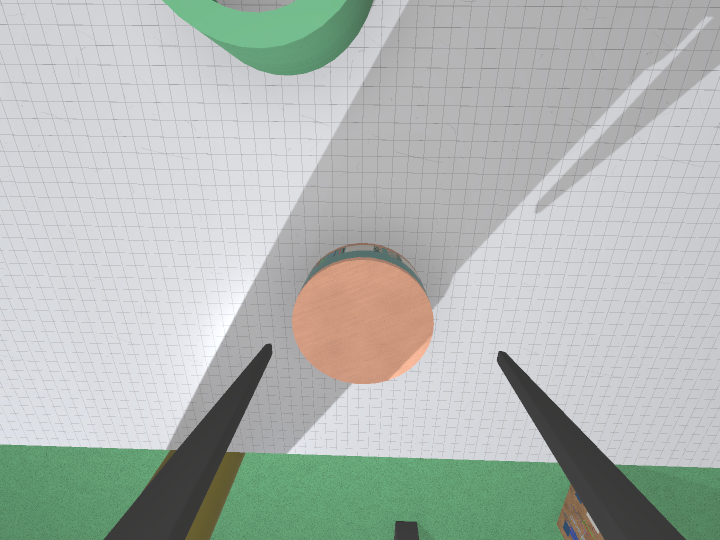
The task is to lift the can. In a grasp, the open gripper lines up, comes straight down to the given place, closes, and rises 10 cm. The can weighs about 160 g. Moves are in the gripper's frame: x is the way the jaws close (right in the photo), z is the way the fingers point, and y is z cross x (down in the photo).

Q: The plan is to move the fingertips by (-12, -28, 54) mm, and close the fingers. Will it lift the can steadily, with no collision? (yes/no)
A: no

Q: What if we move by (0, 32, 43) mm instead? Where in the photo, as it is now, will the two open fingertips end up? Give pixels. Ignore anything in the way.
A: (295, 352) and (462, 357)

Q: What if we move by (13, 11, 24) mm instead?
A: (310, 341) and (501, 347)

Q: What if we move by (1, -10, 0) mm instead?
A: (273, 330) and (504, 337)

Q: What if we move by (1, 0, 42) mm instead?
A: (293, 307) and (471, 313)

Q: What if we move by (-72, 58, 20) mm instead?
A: (170, 407) and (346, 413)

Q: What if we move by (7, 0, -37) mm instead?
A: (261, 408) and (556, 418)

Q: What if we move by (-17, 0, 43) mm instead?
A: (264, 305) and (440, 311)

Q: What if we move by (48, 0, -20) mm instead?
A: (373, 379) and (634, 388)
